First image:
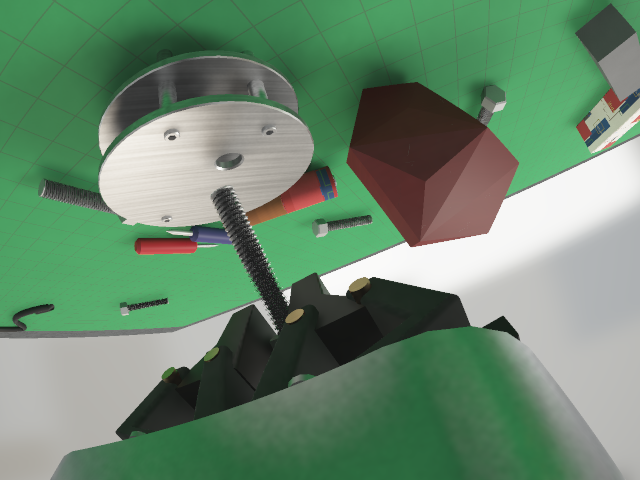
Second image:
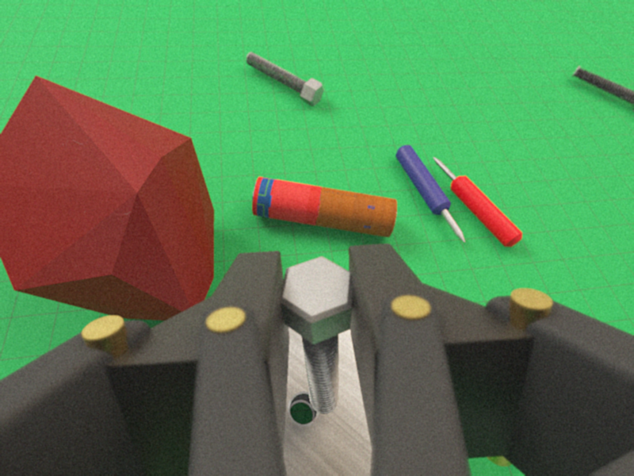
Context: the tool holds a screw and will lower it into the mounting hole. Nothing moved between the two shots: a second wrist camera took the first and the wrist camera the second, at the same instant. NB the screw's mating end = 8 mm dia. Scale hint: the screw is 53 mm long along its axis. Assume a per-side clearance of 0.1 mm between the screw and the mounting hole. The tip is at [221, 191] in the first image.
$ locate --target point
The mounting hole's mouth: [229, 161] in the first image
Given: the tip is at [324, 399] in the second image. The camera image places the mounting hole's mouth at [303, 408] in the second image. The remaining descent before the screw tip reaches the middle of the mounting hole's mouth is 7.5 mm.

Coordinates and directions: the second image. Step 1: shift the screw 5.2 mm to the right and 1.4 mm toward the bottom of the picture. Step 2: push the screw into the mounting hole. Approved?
Not yet. That move goes the wrong way. Swing the screw's back end 7° to the right and 12° toward the bottom of the picture, pivoting on its tip. Shift the screw 5.2 mm to the left and 1.4 mm toward the bottom of the picture. Then guide it straight in.
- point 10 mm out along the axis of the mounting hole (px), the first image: [236, 190]
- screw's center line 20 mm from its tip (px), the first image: [249, 251]
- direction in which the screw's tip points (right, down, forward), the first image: [-0.46, -0.88, 0.09]
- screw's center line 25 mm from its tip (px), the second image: [321, 358]
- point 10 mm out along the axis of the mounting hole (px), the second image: [306, 403]
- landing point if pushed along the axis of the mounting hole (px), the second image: [321, 403]
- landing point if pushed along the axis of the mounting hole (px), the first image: [216, 170]
